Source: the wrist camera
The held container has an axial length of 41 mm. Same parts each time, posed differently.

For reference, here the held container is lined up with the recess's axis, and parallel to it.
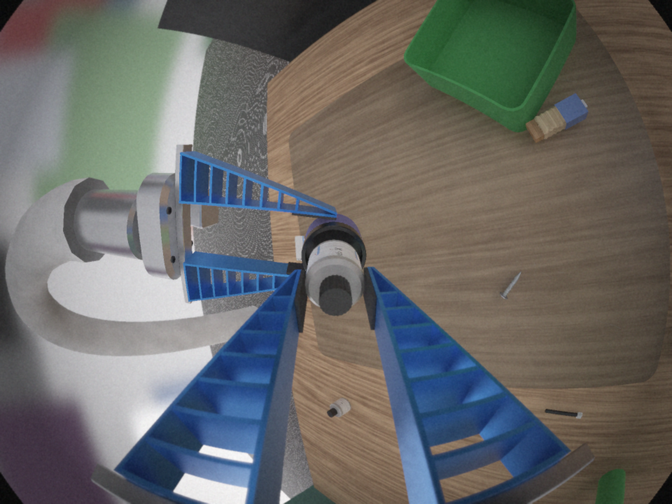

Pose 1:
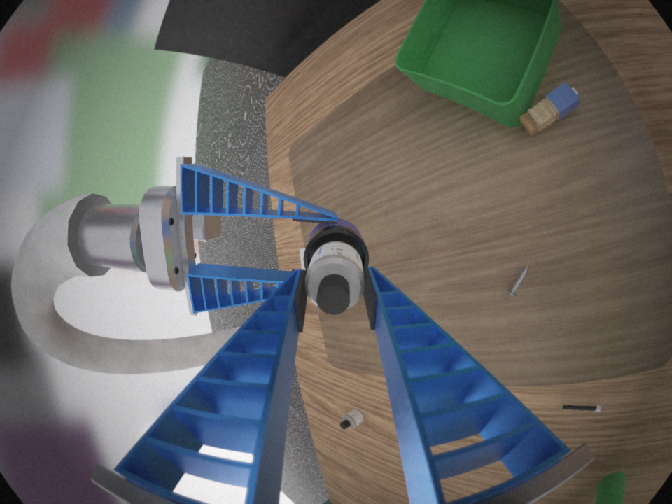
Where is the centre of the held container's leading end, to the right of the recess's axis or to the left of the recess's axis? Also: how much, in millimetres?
0.0 mm

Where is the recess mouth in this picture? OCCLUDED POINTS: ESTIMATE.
[336, 260]

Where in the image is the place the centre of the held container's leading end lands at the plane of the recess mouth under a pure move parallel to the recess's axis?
[336, 260]

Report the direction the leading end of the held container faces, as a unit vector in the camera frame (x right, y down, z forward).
[0.04, -0.33, 0.94]
